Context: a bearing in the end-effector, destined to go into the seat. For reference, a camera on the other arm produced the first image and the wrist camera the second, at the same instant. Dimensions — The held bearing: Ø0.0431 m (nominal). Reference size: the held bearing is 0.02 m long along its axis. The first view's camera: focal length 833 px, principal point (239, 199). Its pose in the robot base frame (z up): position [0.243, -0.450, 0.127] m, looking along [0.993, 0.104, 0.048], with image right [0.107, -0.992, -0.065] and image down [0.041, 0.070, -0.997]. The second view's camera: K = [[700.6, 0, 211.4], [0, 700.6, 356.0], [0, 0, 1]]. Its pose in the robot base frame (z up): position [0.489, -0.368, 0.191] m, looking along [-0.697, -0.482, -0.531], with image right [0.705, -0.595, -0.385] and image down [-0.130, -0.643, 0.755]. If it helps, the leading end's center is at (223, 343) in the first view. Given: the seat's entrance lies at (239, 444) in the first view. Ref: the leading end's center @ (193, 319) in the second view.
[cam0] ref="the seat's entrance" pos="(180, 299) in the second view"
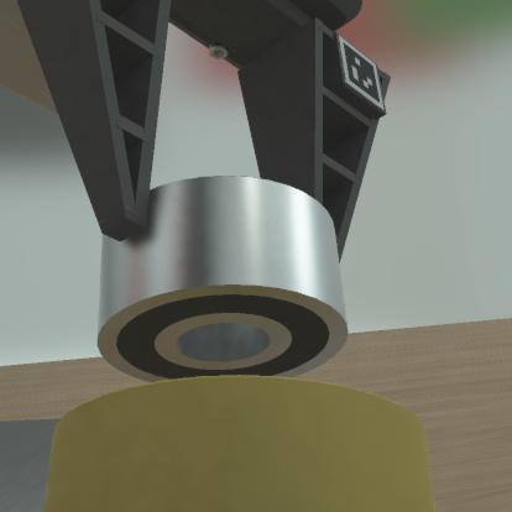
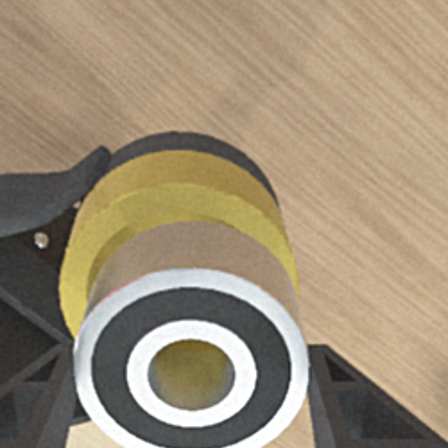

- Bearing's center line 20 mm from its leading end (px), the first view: (219, 243)
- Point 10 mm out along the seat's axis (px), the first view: (239, 381)
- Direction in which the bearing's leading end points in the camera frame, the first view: [0.05, 0.83, -0.55]
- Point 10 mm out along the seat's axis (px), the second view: (180, 321)
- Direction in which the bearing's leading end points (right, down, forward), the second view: [0.00, -0.55, 0.84]
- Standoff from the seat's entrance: 19.6 mm
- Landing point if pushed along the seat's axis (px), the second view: (192, 273)
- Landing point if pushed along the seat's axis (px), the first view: (222, 457)
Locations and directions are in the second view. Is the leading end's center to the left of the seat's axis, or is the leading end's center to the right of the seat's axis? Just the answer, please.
Right
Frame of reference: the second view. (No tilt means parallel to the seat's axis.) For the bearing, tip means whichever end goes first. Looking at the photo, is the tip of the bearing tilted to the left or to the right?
To the right.
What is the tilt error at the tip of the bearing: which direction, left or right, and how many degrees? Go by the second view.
Right, 2°
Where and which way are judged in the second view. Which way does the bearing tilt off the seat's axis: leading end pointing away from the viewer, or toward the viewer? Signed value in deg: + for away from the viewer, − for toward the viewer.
2
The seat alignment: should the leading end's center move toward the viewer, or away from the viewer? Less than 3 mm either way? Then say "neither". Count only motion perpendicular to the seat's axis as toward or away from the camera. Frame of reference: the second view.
Away
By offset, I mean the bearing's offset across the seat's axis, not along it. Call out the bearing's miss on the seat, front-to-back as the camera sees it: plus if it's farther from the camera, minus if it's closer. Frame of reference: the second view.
-6.7 mm
